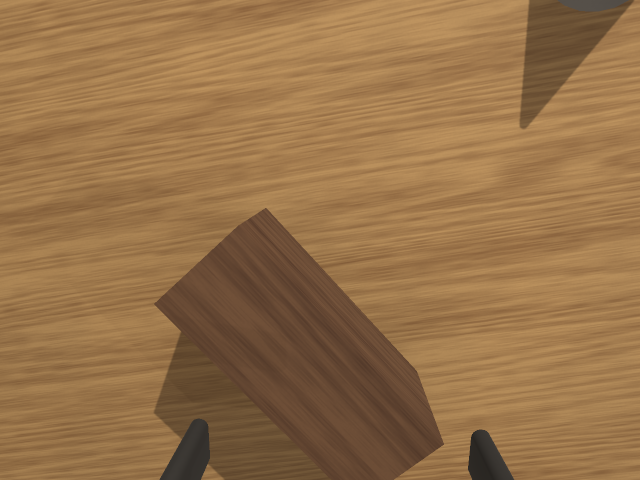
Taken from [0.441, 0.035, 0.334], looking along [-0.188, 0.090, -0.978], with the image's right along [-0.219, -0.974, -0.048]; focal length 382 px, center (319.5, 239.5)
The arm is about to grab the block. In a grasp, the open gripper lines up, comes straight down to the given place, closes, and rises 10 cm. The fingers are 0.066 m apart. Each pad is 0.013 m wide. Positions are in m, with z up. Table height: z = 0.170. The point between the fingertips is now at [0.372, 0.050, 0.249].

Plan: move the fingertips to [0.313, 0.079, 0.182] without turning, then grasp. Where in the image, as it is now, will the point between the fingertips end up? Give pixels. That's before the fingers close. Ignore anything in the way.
[303, 459]

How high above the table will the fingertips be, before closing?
0.012 m

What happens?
The fingers miss it, and close on air.

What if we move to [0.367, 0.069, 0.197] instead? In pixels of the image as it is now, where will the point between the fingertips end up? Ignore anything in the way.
[294, 367]

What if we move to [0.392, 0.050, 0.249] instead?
[319, 372]

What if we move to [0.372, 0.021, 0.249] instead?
[449, 426]

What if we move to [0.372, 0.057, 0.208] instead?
[317, 366]
